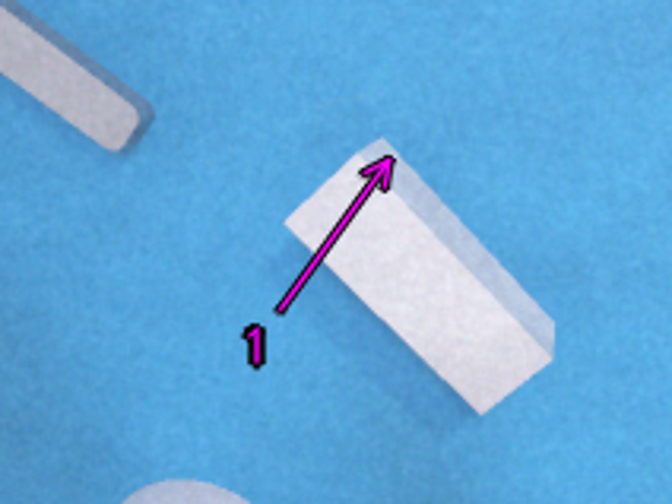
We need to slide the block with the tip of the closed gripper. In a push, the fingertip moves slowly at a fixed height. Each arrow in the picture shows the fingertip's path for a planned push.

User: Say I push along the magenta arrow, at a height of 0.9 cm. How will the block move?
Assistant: It slides, and turns clockwise by about 40° (seen from above).
